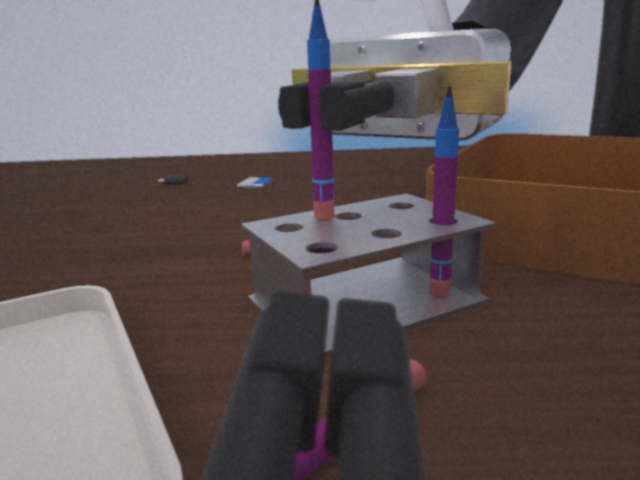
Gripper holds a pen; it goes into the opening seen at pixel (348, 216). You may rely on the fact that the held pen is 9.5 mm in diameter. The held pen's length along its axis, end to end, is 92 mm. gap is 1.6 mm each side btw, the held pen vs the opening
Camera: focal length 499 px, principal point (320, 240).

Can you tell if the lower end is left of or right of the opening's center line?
left

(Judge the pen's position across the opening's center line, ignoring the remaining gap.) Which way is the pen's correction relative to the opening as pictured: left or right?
Right

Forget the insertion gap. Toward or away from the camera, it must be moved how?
Away from the camera

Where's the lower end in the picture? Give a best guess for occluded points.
(324, 218)

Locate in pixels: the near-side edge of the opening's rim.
(348, 220)

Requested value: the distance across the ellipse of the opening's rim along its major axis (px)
27 px

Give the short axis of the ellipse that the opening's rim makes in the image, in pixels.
8 px

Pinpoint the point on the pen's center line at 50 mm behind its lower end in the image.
(320, 105)

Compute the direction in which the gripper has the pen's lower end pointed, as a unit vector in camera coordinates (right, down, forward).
[0.04, 0.94, 0.33]

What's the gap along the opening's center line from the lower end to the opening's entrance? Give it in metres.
0.0001 m

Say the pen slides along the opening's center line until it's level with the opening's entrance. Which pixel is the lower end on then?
(324, 218)

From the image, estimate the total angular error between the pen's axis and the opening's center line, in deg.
0 deg
